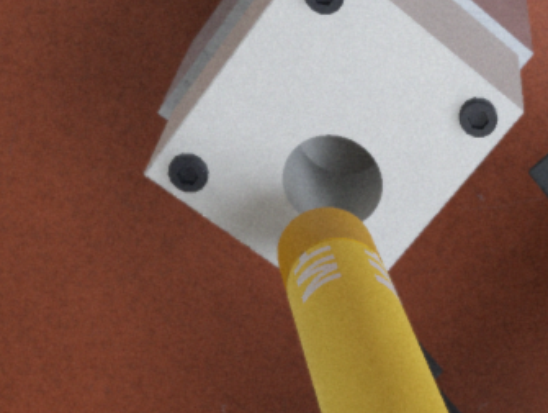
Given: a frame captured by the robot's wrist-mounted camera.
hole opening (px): (332, 182)
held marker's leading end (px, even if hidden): (325, 251)
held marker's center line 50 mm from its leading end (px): (376, 393)
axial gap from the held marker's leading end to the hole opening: 17 mm
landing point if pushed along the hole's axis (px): (332, 209)
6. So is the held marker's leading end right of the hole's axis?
yes
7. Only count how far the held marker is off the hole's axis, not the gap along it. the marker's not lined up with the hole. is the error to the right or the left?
to the right
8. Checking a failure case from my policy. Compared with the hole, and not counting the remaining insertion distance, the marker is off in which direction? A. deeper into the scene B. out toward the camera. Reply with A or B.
A
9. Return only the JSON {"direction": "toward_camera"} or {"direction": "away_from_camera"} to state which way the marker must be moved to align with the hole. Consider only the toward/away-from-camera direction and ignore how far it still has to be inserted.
{"direction": "toward_camera"}
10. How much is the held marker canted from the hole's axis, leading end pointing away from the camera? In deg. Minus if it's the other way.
5
